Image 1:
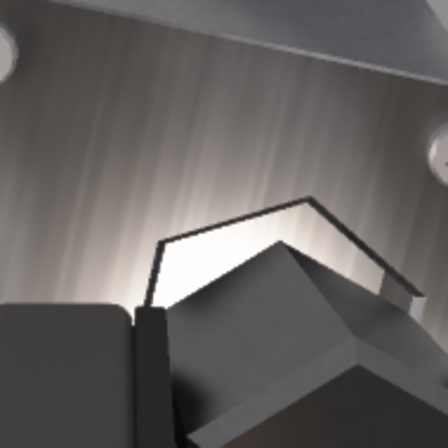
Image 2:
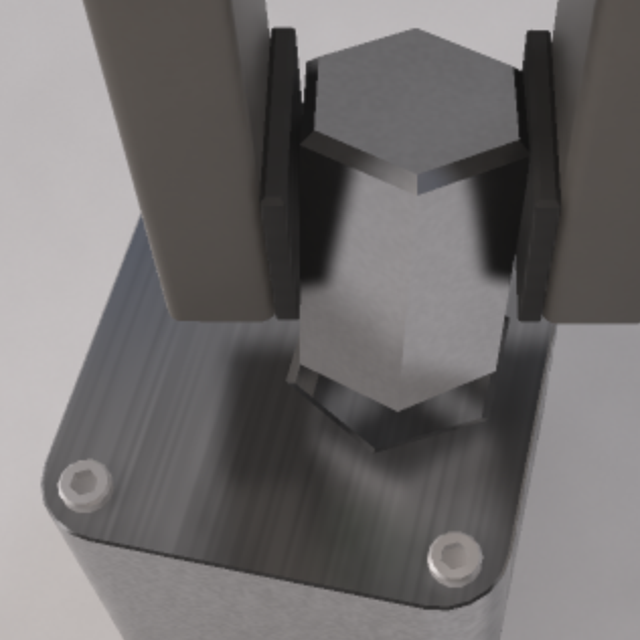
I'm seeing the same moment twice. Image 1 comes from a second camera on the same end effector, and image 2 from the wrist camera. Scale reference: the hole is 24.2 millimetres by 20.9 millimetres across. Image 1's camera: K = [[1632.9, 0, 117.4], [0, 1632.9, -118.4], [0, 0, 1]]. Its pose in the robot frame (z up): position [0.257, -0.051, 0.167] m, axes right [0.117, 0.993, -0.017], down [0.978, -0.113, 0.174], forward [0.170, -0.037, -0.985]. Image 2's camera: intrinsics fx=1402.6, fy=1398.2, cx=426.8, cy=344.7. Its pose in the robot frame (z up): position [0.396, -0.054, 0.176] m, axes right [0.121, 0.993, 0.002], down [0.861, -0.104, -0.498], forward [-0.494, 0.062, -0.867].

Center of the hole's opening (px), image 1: (274, 341)
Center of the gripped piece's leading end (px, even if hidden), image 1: (278, 385)
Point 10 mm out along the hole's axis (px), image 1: (284, 400)
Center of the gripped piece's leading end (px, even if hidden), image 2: (397, 332)
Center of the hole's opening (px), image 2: (399, 349)
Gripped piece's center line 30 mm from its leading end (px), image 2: (415, 115)
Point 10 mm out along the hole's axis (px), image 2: (397, 302)
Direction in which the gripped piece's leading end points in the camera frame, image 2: [-0.07, 0.66, 0.75]
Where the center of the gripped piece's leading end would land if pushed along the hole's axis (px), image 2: (398, 357)
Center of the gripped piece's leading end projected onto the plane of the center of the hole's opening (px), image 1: (272, 353)

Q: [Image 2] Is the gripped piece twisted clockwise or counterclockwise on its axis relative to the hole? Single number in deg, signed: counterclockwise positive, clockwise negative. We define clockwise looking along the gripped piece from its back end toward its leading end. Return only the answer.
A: 12.1

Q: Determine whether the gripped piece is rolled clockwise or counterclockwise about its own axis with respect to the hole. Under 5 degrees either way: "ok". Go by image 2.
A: Counterclockwise

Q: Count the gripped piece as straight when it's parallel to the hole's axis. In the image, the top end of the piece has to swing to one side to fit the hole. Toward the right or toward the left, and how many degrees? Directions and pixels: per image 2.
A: Toward the left, 4.3°

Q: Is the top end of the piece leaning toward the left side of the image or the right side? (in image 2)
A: Right side

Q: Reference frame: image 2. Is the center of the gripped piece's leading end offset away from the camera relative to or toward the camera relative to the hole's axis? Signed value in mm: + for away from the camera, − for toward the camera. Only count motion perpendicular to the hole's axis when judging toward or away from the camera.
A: -1.0

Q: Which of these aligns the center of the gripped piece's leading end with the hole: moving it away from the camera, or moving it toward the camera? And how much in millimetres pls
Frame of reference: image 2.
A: Away, 1.0 mm

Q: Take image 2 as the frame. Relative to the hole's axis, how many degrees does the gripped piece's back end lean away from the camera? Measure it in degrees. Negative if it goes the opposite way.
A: 11.1

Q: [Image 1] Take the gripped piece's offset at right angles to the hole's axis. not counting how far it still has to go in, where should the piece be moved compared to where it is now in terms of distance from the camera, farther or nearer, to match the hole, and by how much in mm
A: nearer, 1.0 mm

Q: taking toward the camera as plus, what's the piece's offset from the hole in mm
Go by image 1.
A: -1.0 mm
